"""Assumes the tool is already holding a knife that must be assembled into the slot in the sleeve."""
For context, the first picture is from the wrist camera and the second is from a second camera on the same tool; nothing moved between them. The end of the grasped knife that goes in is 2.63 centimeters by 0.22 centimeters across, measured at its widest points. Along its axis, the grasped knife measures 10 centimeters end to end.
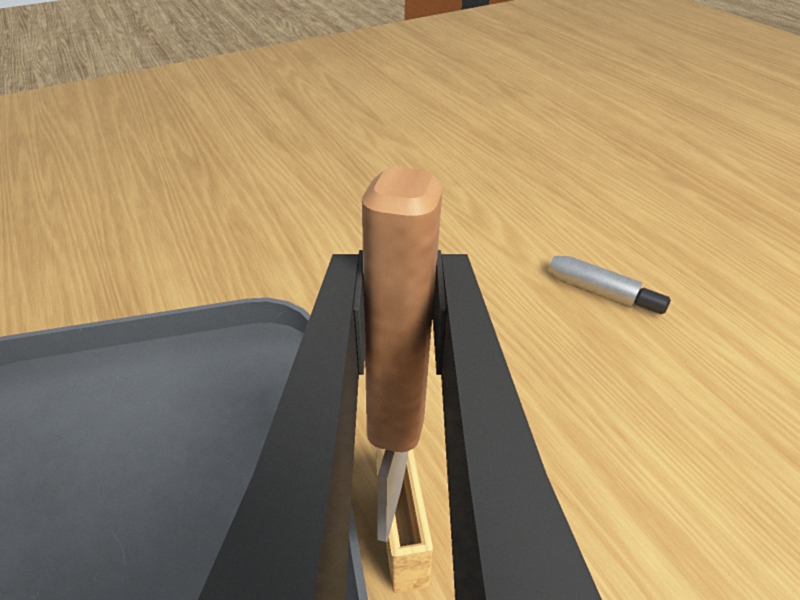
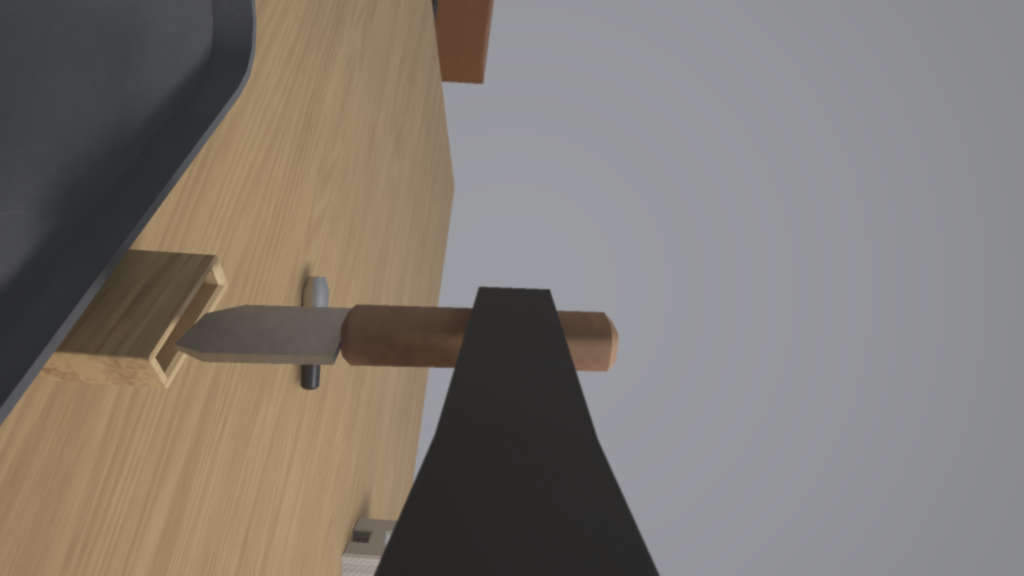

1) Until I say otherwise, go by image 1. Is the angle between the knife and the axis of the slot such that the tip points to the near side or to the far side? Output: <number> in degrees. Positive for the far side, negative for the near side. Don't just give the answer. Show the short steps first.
If it were straight, the knife would be seen about 25° from end-on
It's seen about 30° from end-on
Its rear end leans 30 - 25 = 5° to the far side, so its tip points to the near side
Answer: -5

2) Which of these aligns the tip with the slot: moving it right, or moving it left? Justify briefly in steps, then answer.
Tip at [393, 511], slot at [401, 492]
Gap along the axis ≈ 3.9 mm
Pushed straight in, it lands at [393, 517]
Its miss has a component of 8.7 px left
Scale that way ≈ 3.46 px/mm
Offset = 8.7 / 3.46 = 2.5 mm
Answer: right

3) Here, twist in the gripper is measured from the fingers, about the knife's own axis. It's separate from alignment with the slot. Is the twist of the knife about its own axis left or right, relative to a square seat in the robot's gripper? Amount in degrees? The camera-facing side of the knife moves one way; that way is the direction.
13° left

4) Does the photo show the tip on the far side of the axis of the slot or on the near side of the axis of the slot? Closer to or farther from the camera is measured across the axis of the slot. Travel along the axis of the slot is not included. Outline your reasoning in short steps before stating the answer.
Image 1: tip at [393, 511], slot at [401, 492]
Image 2: tip at [190, 330], slot at [192, 317]
Let g be the gap along the axis, d the offset away from image 1's camera, and s the offset to the right in image 1
s ≈ -2.5 mm
In image 1 it looks -5.0 mm out along the axis: 0.44 g + 0.9 d + 0.01 s = -5.0
In image 2 it looks -0.1 mm out along the axis: 0.88 g + 0.37 d + 0.31 s = -0.1
Solving: g = 3.9 mm, d = -7.4 mm
Answer: near side

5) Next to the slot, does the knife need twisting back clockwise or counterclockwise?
counterclockwise

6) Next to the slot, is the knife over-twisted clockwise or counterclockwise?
clockwise

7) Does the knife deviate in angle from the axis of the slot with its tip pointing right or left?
left
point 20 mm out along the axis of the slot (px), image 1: [401, 457]
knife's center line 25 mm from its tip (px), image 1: [395, 457]
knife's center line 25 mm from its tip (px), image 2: [300, 333]
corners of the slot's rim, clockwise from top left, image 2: [215, 268], [221, 284], [168, 373], [158, 356]
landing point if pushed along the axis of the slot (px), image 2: [174, 328]

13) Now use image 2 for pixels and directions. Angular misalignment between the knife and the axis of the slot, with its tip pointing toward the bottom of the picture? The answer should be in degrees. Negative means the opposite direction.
3

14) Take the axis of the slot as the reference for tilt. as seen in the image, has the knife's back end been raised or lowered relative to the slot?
it's been raised.
